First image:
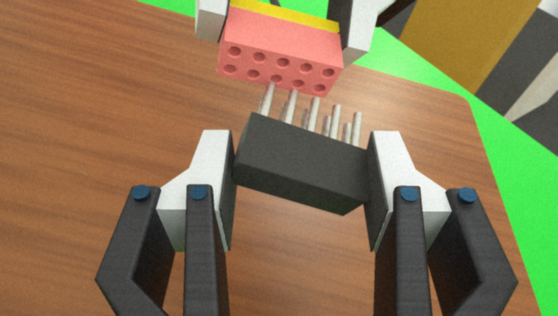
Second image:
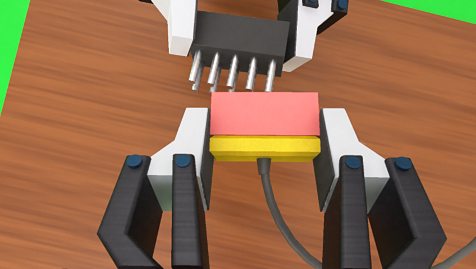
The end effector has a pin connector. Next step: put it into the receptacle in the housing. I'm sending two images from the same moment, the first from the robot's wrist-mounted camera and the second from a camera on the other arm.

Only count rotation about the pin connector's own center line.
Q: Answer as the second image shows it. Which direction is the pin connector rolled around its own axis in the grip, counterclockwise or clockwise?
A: Counterclockwise
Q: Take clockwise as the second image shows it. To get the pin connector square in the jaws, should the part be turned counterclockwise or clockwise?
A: Clockwise
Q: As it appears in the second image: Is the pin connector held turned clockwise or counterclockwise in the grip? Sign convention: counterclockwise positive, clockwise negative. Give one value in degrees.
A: 17.8
